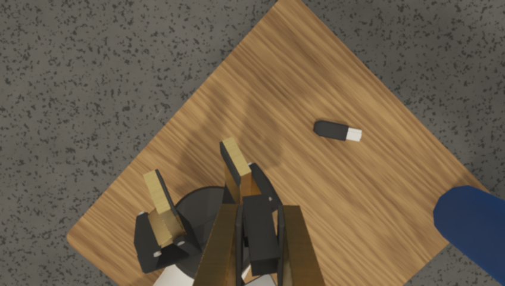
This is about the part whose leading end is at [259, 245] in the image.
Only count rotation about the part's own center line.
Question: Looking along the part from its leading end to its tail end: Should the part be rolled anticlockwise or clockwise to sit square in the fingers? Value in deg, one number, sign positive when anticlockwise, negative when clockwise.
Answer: 9
